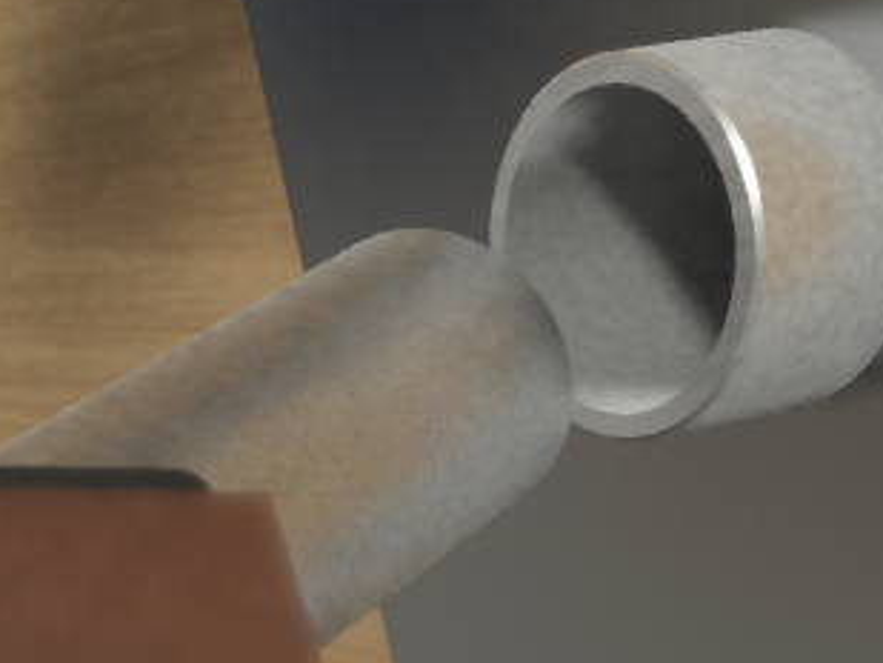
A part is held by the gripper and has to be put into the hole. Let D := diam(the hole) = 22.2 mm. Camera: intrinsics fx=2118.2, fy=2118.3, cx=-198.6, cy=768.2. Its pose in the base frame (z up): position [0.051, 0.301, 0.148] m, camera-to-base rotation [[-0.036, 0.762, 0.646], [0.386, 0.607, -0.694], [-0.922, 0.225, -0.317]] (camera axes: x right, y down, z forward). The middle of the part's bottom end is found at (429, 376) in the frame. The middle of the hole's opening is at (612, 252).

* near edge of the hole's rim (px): (734, 225)
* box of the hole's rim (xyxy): [504, 83, 735, 413]
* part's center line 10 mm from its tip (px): (351, 428)
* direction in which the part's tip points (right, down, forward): [0.69, -0.45, 0.57]
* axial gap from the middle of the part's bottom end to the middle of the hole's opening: 0.0127 m
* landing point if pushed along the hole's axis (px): (577, 347)
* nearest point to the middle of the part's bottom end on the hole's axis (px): (460, 280)
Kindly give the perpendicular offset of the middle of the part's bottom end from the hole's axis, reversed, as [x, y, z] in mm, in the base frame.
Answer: [-7.6, 0.5, 0.0]
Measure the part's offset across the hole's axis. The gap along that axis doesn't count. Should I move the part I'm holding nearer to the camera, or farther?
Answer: I should move it nearer.
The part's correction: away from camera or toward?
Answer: Toward the camera.
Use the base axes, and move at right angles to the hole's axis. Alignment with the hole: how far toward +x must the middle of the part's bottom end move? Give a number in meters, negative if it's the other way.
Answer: -0.0076
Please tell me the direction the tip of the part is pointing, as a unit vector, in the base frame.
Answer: [0.00, -0.40, -0.92]
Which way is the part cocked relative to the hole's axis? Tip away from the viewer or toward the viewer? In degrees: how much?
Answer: 20.0° away
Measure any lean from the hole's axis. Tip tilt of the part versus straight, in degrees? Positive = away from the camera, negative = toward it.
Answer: +20.0°
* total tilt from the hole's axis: 23.7°
